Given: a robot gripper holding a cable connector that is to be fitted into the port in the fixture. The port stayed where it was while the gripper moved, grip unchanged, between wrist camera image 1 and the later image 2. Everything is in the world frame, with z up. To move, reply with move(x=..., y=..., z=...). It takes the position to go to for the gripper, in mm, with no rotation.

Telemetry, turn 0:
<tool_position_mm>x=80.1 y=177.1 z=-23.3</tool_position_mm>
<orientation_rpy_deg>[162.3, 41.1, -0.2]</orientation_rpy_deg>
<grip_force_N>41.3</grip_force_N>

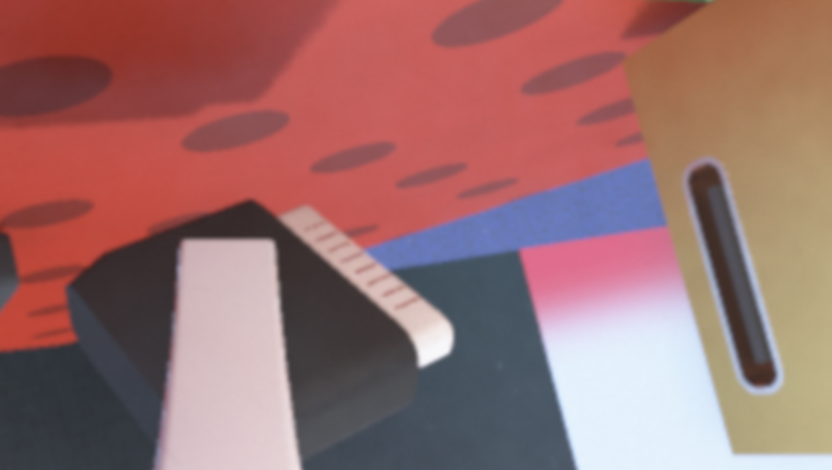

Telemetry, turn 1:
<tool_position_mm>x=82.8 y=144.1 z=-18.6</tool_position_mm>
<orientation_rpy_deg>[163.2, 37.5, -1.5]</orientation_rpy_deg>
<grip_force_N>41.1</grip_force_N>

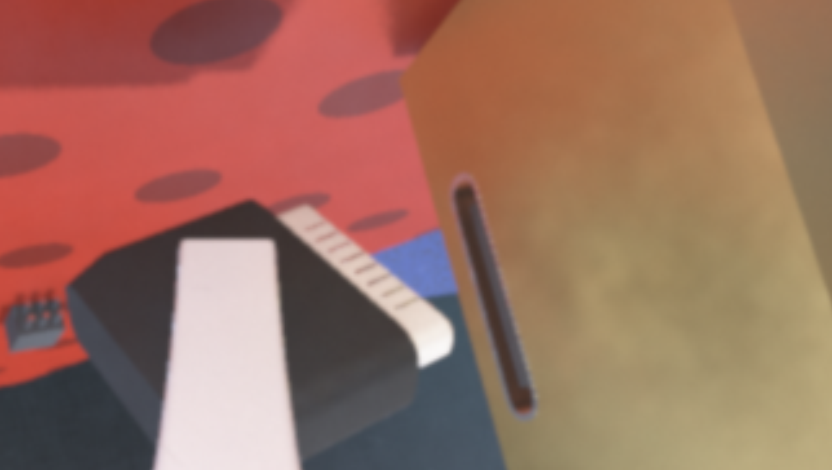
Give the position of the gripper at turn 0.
x=80.1 y=177.1 z=-23.3

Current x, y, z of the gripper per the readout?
x=82.8 y=144.1 z=-18.6
